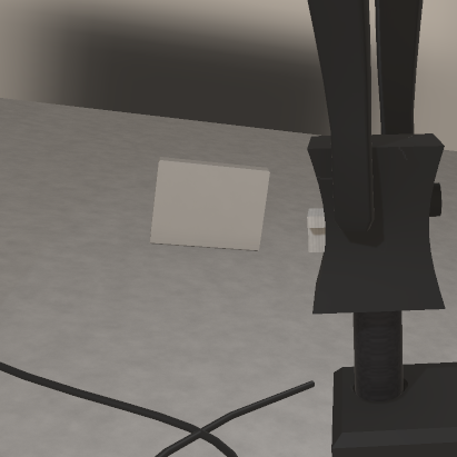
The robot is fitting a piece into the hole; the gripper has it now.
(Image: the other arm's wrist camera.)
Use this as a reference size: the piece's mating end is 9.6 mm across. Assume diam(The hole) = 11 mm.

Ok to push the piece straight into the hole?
No. Shift the piece 5.1 mm further from the camera. Then push it straight in.

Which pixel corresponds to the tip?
[379, 391]

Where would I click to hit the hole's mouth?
[379, 385]

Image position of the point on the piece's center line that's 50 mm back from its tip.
[374, 142]

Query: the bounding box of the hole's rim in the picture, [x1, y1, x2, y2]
[352, 374, 405, 396]

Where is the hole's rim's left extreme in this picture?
[352, 385]

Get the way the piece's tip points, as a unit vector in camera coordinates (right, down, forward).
[0.01, 0.99, 0.16]

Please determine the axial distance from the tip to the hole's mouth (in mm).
0.9 mm

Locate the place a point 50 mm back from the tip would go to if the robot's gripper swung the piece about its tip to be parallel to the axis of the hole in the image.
[374, 142]

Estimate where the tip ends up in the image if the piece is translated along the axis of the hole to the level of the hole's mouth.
[379, 395]
